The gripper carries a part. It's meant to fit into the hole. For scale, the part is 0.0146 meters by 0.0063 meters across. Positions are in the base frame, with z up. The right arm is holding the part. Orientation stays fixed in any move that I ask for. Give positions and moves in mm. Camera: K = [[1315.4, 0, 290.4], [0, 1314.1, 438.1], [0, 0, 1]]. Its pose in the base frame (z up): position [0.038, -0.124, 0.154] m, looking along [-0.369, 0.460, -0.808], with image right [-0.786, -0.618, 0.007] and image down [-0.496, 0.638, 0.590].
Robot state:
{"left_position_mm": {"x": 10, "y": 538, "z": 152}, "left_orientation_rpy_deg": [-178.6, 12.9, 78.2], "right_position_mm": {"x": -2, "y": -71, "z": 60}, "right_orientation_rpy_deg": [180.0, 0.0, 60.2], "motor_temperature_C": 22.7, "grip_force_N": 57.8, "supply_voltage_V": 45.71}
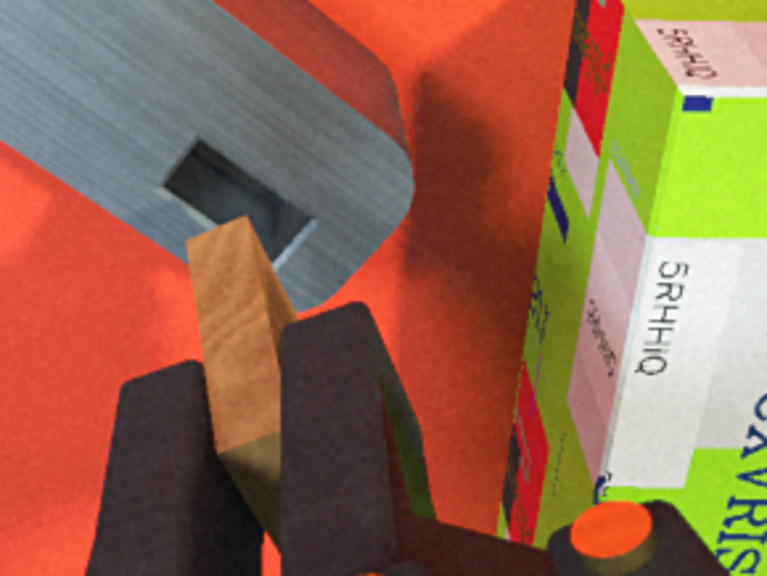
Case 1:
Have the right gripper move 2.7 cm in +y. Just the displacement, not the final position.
{"x": 0, "y": 27, "z": 0}
